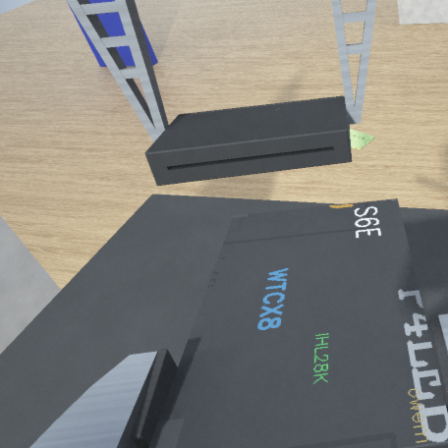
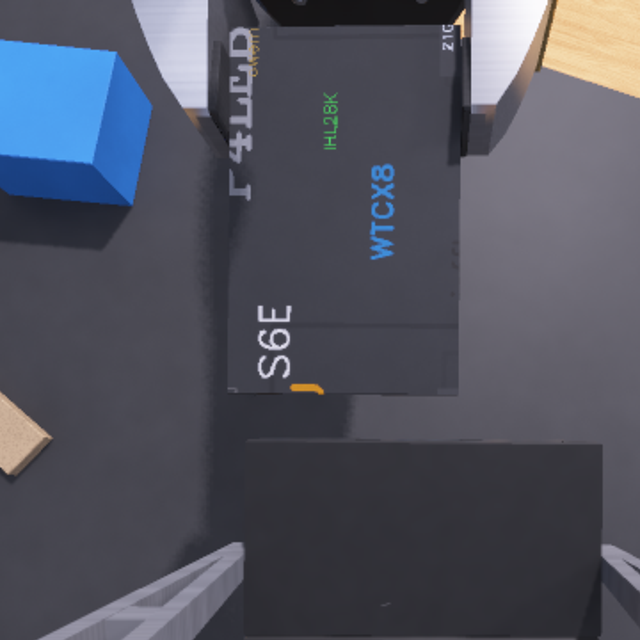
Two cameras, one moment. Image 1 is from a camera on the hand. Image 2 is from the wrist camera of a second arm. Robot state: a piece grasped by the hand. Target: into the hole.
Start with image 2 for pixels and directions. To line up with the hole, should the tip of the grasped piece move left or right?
right
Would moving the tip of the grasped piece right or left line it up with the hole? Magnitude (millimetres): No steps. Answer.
17.5 mm right
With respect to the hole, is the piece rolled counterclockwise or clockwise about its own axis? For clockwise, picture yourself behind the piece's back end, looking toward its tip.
clockwise
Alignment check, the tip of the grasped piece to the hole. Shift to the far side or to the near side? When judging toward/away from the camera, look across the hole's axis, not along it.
near side
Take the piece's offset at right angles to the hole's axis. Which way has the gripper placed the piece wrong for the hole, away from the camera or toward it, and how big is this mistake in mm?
Away from the camera, 18.1 mm.
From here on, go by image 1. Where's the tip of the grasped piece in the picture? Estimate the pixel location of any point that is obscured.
(316, 207)
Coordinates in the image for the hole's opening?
(251, 158)
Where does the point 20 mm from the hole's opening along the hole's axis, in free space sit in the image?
(240, 186)
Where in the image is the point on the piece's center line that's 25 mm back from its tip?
(313, 252)
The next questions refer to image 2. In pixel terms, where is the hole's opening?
(424, 440)
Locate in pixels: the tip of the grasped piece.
(342, 394)
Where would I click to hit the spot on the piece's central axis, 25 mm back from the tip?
(343, 287)
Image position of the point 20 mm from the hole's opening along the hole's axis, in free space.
(425, 338)
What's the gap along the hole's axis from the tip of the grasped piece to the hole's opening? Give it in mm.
9.9 mm
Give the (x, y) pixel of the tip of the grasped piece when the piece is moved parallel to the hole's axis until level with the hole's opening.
(342, 437)
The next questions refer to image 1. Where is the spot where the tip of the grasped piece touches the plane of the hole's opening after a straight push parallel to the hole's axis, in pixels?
(317, 193)
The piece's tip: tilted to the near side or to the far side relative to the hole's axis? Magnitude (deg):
0°
